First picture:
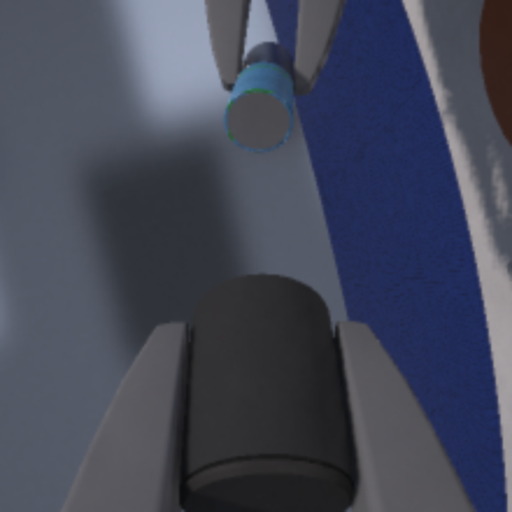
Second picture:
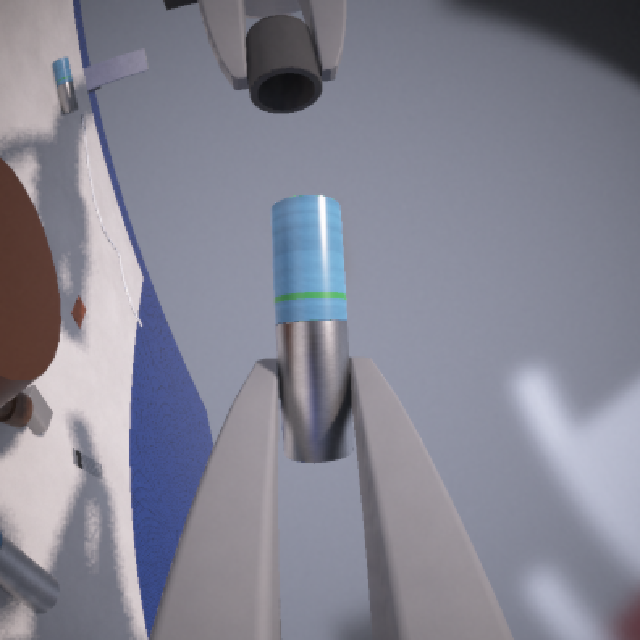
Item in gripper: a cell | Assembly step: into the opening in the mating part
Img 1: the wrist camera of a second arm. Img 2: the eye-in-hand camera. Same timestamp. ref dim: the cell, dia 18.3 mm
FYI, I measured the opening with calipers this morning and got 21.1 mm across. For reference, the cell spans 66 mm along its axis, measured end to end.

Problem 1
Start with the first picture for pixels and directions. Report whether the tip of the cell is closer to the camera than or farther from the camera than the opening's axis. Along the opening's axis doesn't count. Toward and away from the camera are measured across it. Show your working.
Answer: The first picture: leading end at (258, 121), opening at (261, 324)
The second picture: leading end at (305, 207), opening at (286, 92)
Let g be the gap along the axis, d the offset away from the first picture's camera, and s the offset to the right in the first picture
s ≈ 1.2 mm
In the first picture it looks 53.2 mm out along the axis: 0.73 g - 0.68 d + 0.01 s = 53.2
In the second picture it looks 31.3 mm out along the axis: 0.71 g + 0.7 d - 0.08 s = 31.3
Solving: g = 58.9 mm, d = -14.9 mm
Answer: Closer
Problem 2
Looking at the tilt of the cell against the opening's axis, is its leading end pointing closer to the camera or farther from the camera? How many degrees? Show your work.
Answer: Leading end at (258, 121)
50 mm back along its center line: (267, 74)
If it were straight, that would be at (255, 62)
The difference has a component of 11.6 px farther from the camera
At about 2.62 px/mm, that's 11.6 / 2.62 = 4.4 mm
Its rear end leans asin(4.4 / 50) = 5° that way, so its leading end points closer to the camera
Answer: Closer, 5°
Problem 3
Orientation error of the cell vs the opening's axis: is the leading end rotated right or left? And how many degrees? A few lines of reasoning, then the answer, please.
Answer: Leading end at (258, 121)
50 mm back along its center line: (267, 74)
If it were straight, that would be at (255, 62)
The difference has a component of 11.7 px right
At about 2.92 px/mm, that's 11.7 / 2.92 = 4.0 mm
Its rear end leans asin(4.0 / 50) = 5° that way, so its leading end points left
Answer: Left, 5°
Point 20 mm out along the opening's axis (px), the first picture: (259, 257)
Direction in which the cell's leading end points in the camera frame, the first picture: [-0.07, 0.71, -0.70]
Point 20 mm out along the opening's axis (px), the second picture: (292, 130)
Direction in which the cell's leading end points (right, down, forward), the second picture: [-0.05, -0.99, -0.09]
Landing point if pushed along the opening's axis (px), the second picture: (283, 64)
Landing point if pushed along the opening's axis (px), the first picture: (265, 265)
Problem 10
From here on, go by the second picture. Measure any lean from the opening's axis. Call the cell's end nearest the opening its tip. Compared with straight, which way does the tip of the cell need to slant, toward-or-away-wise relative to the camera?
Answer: Away from the camera
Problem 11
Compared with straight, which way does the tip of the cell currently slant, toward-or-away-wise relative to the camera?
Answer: Toward the camera
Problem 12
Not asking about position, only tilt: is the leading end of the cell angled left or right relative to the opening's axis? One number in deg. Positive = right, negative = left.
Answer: 5
